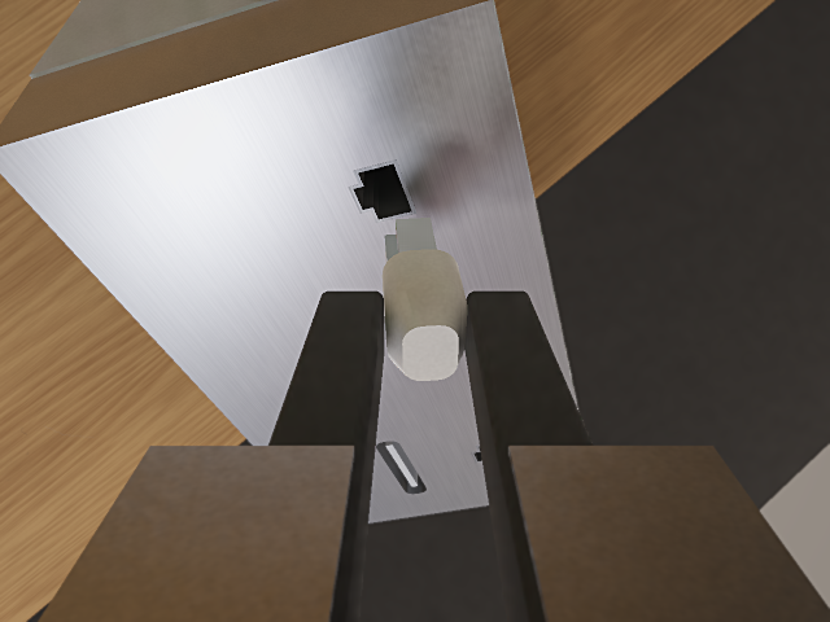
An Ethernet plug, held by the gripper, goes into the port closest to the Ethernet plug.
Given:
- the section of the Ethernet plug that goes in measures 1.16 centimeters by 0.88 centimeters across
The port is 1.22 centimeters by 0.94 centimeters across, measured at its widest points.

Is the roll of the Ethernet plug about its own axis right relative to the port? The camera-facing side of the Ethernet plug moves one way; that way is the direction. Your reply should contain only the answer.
Yes
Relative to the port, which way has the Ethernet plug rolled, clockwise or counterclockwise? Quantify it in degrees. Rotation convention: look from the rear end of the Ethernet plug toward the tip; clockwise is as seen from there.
Clockwise, 16°
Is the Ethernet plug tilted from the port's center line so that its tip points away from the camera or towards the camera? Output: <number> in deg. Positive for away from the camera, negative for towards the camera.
10
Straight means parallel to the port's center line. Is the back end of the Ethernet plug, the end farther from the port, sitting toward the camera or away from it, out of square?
Toward the camera
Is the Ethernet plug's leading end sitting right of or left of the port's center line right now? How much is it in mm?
Right, 5.2 mm
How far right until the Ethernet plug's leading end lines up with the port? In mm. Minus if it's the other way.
-5.2
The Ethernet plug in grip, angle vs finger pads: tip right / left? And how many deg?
Left, 5°
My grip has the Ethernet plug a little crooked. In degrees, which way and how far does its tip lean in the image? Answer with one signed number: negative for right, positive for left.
4°
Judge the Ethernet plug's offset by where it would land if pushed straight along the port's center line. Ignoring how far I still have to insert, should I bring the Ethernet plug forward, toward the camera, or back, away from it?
I should bring it forward.
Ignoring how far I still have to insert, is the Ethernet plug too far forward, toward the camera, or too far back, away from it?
It's too far back.
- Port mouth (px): [385, 192]
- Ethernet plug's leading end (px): [413, 243]
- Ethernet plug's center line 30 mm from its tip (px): [429, 345]
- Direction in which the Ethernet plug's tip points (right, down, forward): [-0.09, -0.62, 0.78]
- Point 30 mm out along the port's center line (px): [384, 306]
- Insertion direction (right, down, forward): [-0.02, -0.75, 0.66]
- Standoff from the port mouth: 8.2 mm
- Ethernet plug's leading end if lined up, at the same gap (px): [385, 220]
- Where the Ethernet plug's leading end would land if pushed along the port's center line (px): [412, 216]
